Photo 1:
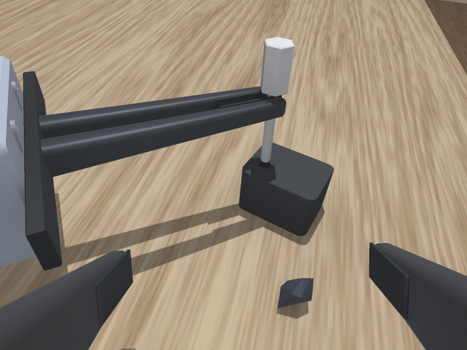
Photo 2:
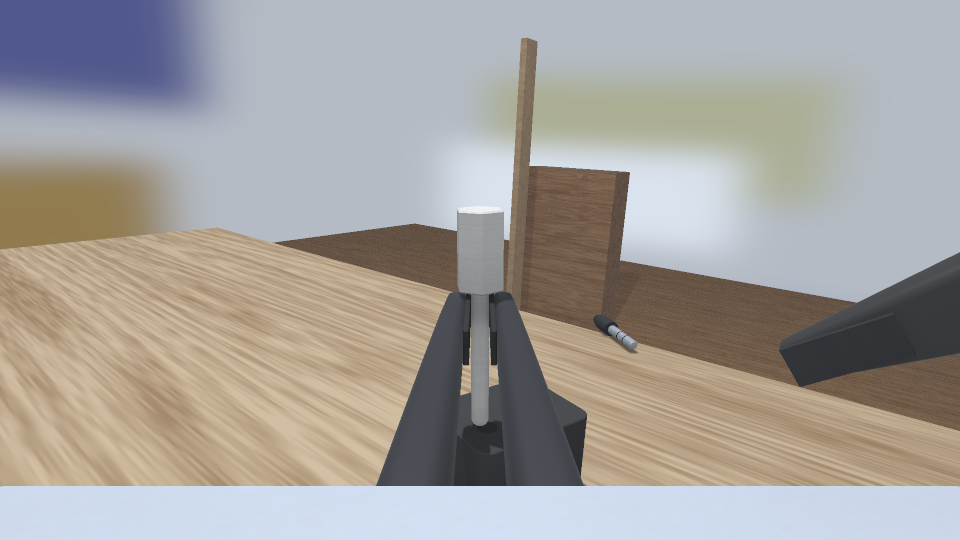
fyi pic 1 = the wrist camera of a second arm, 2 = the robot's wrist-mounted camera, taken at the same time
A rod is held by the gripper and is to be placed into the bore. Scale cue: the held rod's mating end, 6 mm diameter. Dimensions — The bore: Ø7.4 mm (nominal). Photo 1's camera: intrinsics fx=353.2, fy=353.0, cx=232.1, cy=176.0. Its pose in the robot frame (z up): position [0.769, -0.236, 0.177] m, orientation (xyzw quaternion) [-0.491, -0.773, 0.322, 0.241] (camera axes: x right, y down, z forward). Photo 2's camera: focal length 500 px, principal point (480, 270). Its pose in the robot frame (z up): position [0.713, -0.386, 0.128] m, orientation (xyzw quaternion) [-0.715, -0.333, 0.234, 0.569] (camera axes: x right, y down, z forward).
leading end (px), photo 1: (265, 161)
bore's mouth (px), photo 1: (265, 164)
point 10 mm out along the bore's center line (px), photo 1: (267, 152)
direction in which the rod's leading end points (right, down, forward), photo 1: [-0.04, 0.76, 0.65]
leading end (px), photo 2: (479, 424)
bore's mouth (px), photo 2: (486, 427)
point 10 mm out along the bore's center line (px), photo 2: (488, 401)
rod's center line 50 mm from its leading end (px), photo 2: (479, 286)
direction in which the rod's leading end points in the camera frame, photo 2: [0.00, 0.97, 0.25]
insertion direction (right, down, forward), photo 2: [-0.04, 0.97, 0.24]
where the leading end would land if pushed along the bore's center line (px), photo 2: (479, 425)
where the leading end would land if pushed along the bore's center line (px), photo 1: (265, 161)
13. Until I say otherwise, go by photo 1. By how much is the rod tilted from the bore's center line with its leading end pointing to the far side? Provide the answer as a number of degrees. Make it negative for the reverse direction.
-2
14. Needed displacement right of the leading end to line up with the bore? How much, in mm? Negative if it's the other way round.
0
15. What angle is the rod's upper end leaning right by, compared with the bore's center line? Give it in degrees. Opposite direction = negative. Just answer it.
-2
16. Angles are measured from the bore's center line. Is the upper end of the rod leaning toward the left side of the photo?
Yes
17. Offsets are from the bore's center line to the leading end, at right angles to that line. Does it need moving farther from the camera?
No.
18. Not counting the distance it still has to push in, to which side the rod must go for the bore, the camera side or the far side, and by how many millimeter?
To the camera side, 3 mm.
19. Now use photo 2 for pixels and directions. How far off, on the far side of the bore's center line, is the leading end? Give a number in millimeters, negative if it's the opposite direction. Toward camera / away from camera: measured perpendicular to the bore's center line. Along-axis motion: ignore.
1
